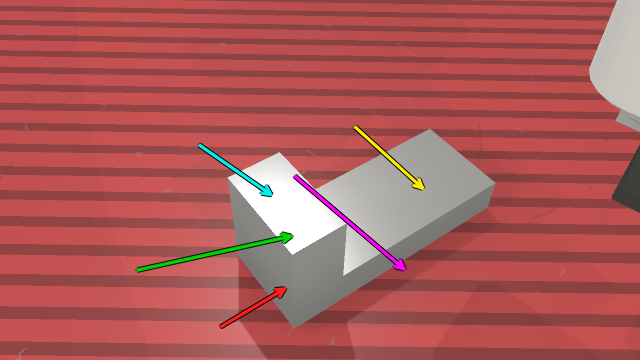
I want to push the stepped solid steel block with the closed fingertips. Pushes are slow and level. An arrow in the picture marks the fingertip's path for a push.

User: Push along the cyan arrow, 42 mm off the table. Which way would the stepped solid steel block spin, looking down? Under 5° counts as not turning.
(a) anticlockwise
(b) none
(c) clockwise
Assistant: a

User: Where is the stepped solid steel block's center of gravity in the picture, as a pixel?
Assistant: (346, 221)
